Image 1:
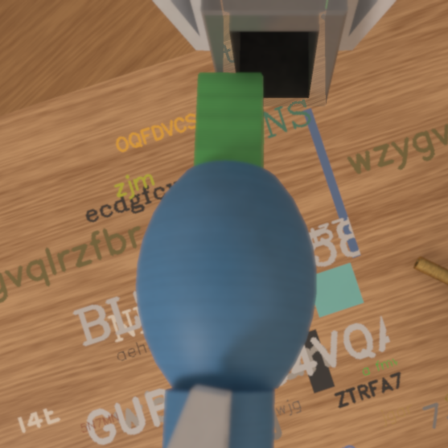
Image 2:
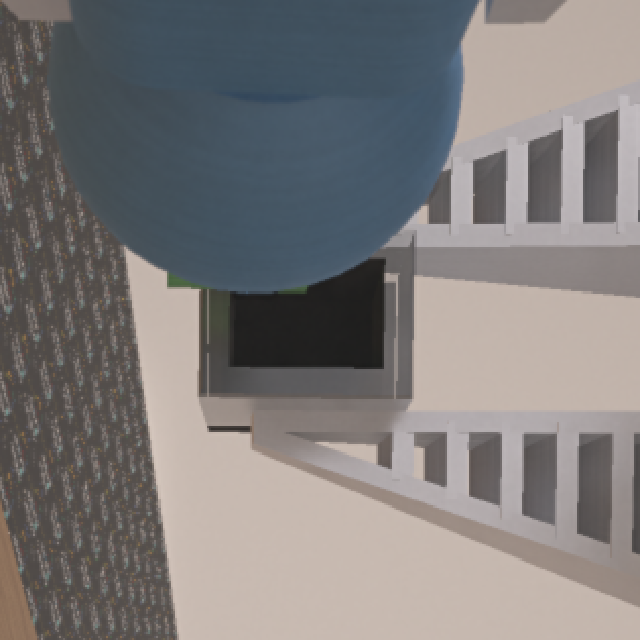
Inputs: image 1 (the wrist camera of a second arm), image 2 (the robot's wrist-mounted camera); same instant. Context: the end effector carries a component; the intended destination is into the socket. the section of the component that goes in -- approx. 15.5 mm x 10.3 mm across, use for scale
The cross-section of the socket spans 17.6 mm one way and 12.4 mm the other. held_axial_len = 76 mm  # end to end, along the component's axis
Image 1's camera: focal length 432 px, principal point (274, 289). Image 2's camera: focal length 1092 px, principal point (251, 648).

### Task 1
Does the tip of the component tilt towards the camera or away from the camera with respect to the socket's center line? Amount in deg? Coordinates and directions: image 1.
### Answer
Away, 4.3°

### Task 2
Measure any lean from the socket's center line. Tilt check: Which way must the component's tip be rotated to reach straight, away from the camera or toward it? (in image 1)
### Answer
The tip must be rotated 4.3° toward the camera.

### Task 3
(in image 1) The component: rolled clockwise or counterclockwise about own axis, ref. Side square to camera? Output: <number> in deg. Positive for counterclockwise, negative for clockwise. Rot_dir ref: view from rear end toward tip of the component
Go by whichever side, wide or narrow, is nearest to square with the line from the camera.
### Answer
6.0

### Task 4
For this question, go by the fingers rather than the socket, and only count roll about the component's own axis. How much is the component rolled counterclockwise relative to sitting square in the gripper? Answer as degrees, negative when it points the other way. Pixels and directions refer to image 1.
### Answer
0.0

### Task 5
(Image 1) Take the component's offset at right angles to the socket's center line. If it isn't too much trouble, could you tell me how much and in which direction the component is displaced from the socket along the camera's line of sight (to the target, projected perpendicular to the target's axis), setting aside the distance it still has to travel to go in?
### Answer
8 mm away from the camera

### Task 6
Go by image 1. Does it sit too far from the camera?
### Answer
Yes.

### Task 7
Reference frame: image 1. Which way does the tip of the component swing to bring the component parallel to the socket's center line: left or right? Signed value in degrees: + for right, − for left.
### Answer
-0.9

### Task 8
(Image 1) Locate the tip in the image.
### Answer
(234, 99)

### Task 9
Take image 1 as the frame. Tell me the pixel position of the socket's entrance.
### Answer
(274, 68)

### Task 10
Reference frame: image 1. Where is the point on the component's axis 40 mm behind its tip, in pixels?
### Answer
(227, 325)

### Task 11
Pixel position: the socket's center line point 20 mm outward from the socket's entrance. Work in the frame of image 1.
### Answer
(274, 191)

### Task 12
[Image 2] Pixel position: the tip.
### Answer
(236, 246)

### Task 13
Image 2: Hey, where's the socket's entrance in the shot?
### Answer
(306, 312)

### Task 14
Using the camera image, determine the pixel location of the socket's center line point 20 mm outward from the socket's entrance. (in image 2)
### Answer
(313, 251)

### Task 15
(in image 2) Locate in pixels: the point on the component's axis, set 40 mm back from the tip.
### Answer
(260, 56)

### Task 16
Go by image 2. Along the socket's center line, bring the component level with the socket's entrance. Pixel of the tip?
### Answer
(237, 249)

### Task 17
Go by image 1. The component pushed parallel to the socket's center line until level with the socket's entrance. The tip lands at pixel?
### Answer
(234, 95)
